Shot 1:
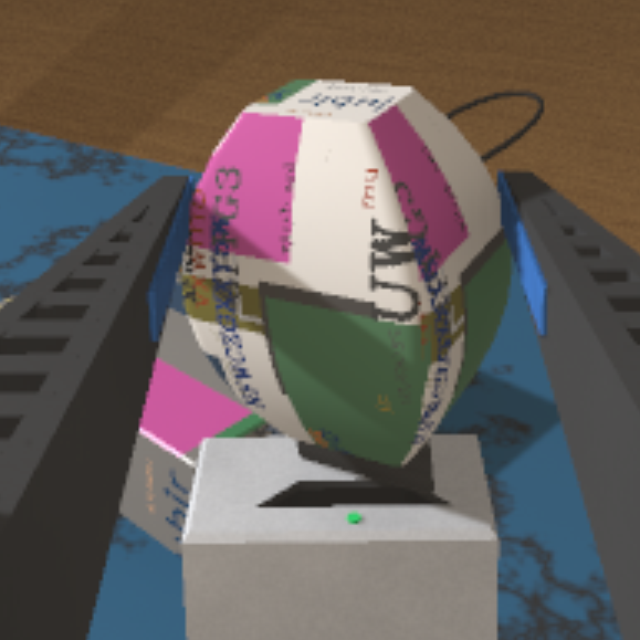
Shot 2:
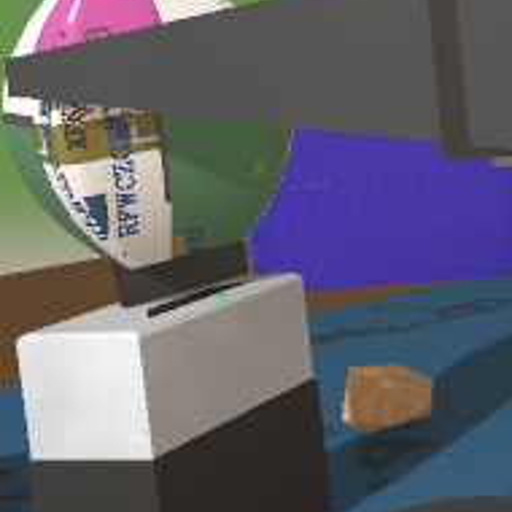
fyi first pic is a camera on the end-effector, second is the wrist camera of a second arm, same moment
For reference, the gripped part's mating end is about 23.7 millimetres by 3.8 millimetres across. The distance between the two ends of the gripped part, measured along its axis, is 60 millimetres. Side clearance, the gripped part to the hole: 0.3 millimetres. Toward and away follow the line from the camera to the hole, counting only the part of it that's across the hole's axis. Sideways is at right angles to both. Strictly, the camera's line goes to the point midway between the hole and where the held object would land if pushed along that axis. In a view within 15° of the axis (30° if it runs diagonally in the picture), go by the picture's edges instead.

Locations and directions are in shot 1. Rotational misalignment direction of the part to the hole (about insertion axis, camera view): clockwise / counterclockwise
clockwise
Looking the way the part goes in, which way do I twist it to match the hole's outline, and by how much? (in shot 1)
Counterclockwise, 30°
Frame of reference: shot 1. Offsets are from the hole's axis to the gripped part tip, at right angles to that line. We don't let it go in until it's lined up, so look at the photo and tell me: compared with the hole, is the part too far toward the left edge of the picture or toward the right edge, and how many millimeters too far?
Toward the right edge, 2.7 mm
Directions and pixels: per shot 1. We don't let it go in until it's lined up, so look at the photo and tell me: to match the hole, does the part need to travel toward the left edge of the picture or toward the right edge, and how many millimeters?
Toward the left edge, 2.7 mm
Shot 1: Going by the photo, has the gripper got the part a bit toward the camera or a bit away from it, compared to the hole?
A bit away from the camera, 4.0 mm.
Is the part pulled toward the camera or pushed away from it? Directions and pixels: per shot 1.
pushed
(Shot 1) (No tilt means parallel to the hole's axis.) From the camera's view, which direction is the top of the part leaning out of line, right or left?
Left
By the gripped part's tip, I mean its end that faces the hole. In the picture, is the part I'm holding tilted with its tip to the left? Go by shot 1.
No
